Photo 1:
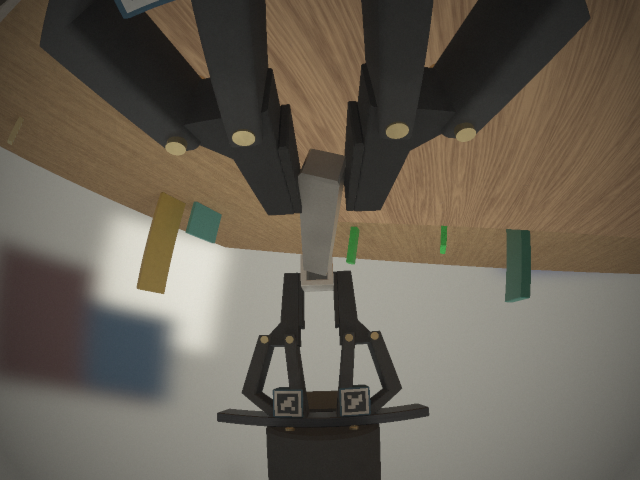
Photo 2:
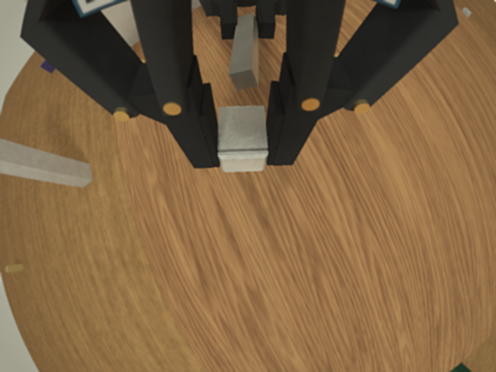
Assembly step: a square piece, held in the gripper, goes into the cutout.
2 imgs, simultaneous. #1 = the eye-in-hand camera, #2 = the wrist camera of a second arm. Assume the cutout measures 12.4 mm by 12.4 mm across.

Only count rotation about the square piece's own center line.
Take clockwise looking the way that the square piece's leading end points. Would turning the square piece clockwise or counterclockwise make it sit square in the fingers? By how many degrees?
Counterclockwise, 17°
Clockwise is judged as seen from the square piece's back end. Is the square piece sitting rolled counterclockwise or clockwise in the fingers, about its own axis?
Clockwise
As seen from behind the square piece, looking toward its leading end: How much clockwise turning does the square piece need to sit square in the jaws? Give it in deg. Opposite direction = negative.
-17
